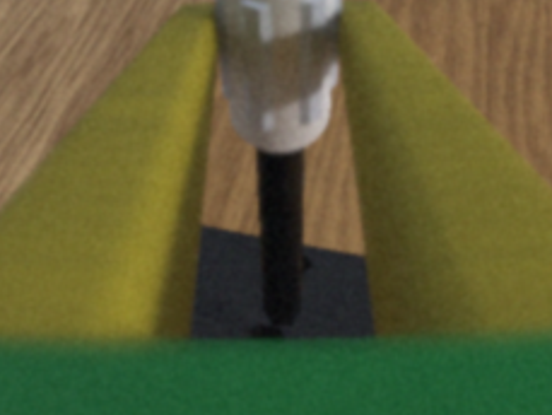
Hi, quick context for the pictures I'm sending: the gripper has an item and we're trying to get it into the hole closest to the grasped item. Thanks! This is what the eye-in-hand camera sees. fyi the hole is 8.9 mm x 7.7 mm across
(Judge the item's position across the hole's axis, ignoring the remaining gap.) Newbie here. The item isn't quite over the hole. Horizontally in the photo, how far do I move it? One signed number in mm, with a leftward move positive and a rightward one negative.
+2.9 mm
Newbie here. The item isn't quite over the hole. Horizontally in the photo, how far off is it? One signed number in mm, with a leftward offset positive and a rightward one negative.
-2.9 mm
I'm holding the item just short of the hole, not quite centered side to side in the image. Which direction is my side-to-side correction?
Leftward.
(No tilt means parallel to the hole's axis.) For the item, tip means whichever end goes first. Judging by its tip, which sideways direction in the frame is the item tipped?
Right
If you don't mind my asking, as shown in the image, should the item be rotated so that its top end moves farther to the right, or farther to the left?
Its top end should move 3° farther to the right.
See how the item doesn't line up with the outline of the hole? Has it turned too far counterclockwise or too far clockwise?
counterclockwise
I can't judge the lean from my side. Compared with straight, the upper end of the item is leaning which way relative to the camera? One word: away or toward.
toward
